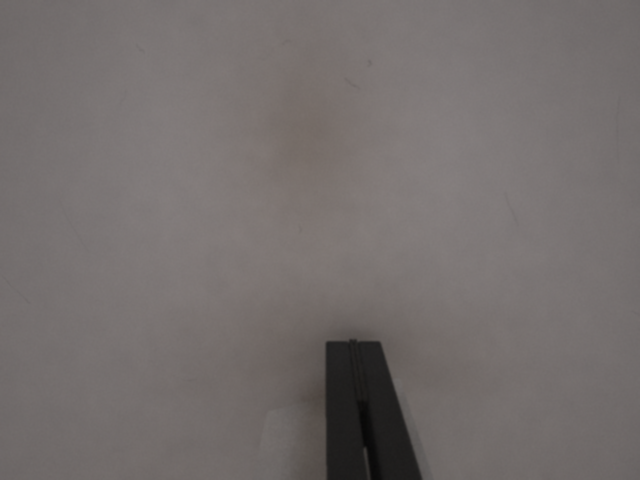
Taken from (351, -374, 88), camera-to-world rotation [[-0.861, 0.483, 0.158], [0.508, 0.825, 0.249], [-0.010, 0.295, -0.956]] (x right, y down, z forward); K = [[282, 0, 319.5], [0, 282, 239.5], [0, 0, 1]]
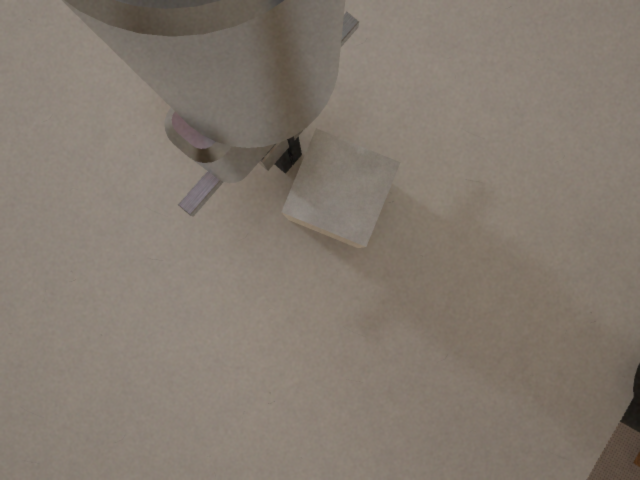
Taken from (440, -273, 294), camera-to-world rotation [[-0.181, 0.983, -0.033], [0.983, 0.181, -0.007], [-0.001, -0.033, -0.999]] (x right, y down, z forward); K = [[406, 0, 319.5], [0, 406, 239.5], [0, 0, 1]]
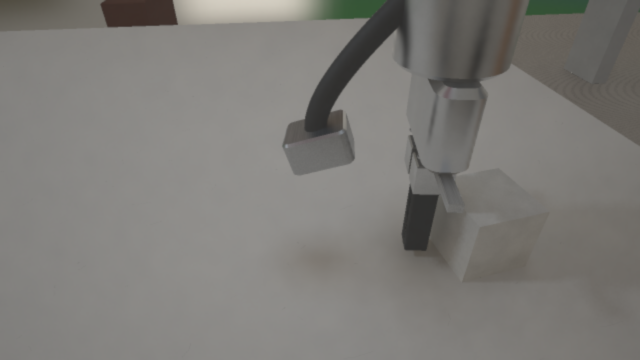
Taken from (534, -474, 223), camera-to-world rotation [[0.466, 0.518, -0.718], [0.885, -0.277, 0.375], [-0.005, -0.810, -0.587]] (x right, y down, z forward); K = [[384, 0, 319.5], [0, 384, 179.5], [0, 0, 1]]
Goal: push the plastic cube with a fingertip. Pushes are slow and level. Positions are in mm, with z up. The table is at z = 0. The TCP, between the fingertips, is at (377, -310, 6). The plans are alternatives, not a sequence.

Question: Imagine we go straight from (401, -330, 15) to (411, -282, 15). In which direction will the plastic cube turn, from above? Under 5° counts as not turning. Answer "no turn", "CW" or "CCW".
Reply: CCW

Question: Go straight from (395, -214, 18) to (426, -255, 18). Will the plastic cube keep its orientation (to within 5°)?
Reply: No.

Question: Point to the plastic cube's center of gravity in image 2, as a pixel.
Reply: (338, 193)

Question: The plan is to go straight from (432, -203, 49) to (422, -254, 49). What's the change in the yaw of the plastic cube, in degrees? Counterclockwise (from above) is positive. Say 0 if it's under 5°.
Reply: -20

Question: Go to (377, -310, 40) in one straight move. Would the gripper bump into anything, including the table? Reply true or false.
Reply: false

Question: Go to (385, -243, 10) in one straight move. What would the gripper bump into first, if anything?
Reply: The plastic cube

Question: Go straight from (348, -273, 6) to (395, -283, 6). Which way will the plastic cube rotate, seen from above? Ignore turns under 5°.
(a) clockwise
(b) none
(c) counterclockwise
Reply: c

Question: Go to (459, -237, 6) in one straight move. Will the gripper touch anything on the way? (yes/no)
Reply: yes

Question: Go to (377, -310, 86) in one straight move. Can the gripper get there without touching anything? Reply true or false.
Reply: true

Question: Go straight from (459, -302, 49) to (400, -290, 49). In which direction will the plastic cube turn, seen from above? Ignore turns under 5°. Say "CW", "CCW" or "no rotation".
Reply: CW

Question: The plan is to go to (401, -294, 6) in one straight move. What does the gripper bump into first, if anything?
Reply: The plastic cube

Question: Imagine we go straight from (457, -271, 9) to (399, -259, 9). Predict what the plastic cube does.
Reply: It slides, and turns counterclockwise by about 20° (seen from above).

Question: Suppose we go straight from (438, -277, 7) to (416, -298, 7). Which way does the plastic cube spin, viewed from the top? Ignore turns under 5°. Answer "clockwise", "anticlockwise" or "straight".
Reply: clockwise
